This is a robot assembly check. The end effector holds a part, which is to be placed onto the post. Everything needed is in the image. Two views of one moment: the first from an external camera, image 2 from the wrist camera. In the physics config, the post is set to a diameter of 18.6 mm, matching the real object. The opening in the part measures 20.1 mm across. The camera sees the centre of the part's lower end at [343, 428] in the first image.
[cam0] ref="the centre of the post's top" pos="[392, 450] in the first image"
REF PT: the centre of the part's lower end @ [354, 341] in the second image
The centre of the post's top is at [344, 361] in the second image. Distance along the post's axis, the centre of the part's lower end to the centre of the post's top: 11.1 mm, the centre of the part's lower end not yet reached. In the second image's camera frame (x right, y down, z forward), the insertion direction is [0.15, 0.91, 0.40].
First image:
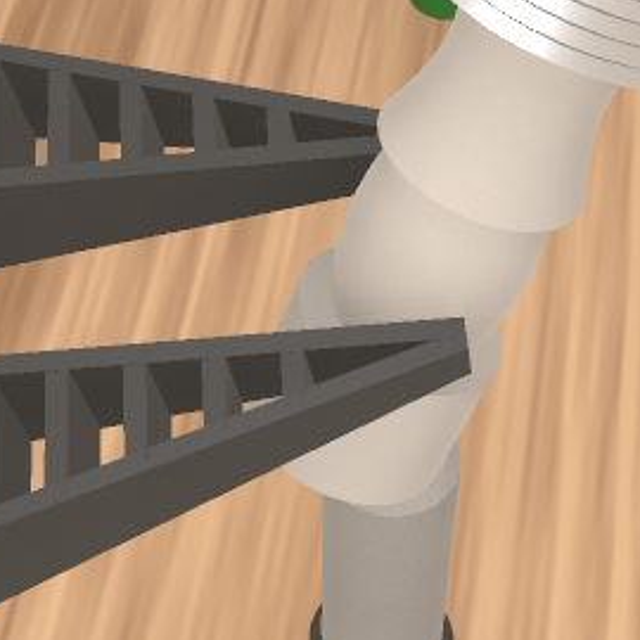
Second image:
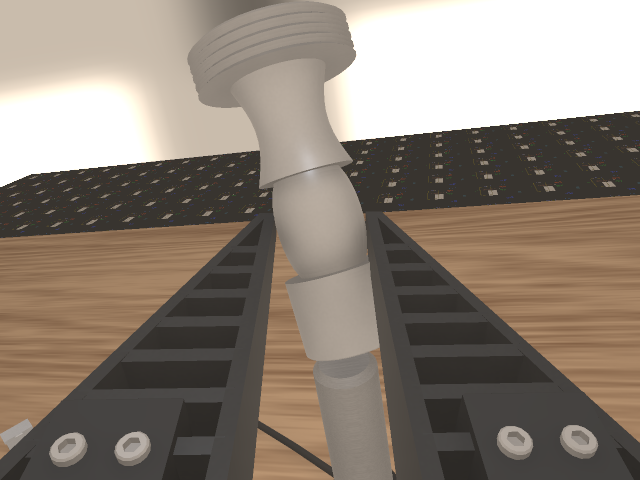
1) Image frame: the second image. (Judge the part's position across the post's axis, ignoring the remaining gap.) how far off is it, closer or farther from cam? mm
closer, 7.1 mm
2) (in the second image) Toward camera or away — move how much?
7.1 mm away from the camera.
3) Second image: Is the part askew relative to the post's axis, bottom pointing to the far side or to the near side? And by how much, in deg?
20° to the near side
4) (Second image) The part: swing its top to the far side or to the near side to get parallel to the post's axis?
Near side
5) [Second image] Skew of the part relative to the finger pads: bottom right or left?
Right
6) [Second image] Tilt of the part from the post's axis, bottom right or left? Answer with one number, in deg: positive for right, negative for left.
7
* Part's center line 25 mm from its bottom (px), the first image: [415, 287]
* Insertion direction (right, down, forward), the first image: [0.05, 0.59, 0.81]
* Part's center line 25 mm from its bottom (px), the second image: [328, 250]
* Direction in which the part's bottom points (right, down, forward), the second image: [0.28, 0.96, 0.05]
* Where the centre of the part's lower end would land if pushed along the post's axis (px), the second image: [359, 375]
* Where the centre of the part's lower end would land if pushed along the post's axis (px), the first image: [342, 477]
